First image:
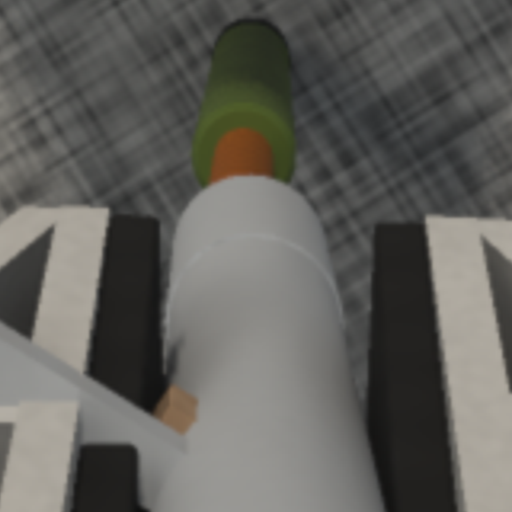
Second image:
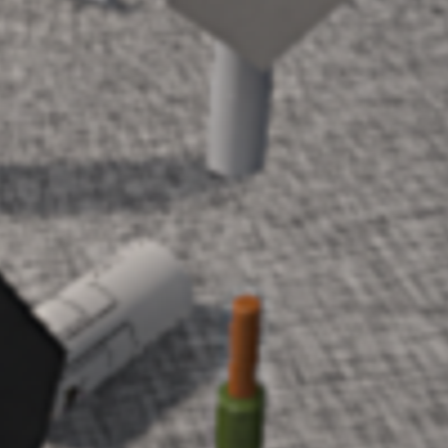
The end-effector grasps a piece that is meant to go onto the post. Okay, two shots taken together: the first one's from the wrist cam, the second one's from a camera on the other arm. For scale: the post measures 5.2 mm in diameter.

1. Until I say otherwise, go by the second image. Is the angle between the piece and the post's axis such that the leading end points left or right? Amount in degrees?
left, 1°
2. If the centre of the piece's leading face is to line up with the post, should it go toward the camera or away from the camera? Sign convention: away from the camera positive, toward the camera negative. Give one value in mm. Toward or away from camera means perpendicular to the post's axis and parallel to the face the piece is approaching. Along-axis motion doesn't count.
-1.8
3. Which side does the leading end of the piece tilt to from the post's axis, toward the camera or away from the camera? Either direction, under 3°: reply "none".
none
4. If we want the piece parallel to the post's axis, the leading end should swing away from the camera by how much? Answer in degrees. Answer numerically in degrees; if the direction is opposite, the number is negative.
1
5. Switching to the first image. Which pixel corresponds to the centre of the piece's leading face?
(249, 251)
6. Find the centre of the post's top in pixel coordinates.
(239, 211)
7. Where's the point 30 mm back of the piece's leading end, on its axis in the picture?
(261, 432)
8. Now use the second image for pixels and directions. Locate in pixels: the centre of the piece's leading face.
(236, 163)
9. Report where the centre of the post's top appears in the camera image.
(248, 301)
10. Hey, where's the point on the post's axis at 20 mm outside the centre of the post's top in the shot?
(254, 206)
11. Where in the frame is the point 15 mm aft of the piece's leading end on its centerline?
(242, 78)
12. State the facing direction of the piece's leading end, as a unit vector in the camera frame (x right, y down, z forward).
[-0.01, 0.78, 0.62]
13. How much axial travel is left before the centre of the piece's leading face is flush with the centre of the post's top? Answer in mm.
26.9 mm
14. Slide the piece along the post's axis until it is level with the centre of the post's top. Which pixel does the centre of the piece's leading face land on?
(229, 294)
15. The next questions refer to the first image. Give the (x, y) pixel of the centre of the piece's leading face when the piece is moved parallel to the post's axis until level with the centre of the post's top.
(253, 164)
